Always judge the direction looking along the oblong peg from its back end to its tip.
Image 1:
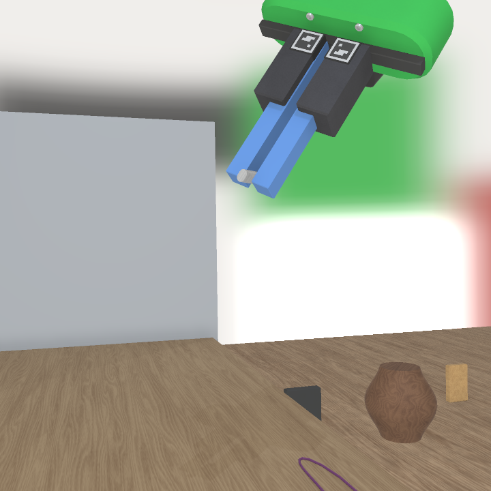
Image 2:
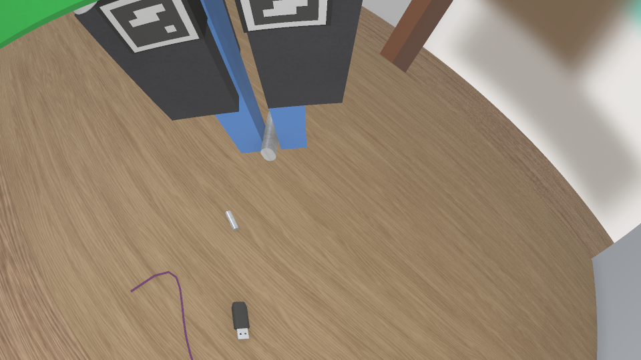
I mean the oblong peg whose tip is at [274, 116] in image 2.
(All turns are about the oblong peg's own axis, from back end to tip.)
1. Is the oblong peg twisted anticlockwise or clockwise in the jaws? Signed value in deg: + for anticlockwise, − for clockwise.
18
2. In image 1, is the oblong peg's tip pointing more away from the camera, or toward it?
Toward
